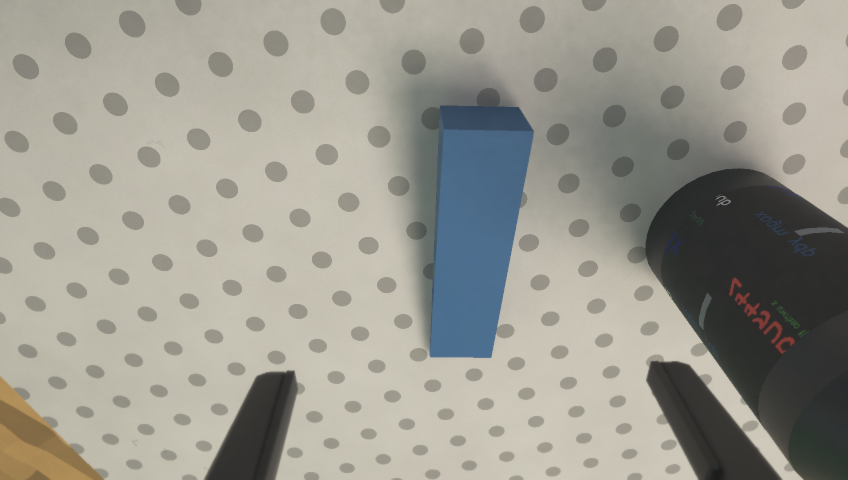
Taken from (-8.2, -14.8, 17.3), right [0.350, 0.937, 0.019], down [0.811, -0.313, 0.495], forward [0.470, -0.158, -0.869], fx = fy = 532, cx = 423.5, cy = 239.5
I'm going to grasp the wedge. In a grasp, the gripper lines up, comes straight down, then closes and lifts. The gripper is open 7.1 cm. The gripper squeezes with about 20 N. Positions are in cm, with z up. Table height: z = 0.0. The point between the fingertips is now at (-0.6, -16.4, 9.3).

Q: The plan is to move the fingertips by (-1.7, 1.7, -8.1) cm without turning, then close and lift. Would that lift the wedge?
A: Yes.
